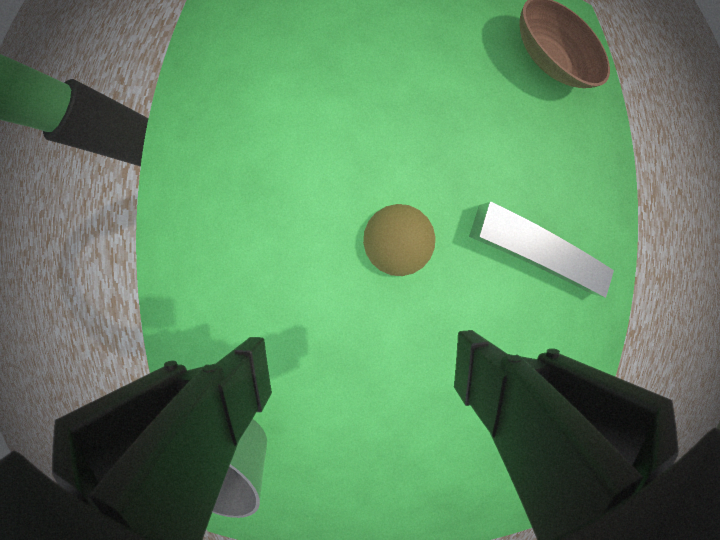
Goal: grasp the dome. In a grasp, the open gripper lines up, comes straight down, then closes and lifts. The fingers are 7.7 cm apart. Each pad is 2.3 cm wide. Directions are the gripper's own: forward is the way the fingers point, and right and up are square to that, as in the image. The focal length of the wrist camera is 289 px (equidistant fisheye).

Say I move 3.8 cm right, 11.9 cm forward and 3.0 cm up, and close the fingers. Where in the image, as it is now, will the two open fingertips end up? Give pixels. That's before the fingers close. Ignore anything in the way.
(358, 265) and (453, 262)

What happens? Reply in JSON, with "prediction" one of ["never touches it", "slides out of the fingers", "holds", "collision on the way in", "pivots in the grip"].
{"prediction": "holds"}
